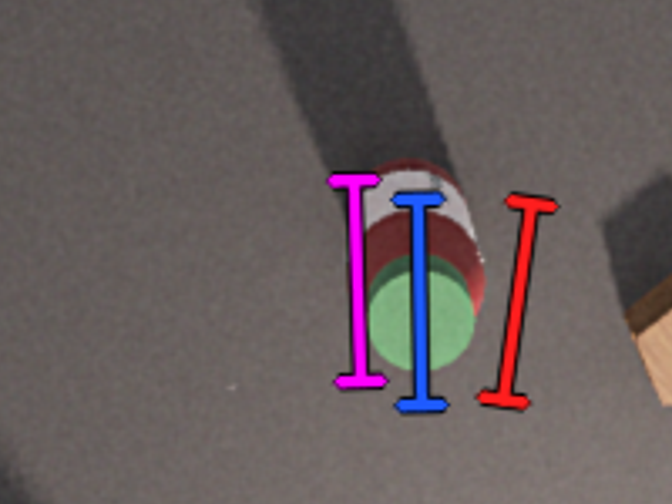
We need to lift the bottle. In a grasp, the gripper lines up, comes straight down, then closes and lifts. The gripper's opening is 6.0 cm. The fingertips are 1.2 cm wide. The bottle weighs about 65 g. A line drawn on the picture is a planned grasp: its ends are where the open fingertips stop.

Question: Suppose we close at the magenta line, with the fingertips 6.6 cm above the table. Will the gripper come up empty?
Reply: Yes.
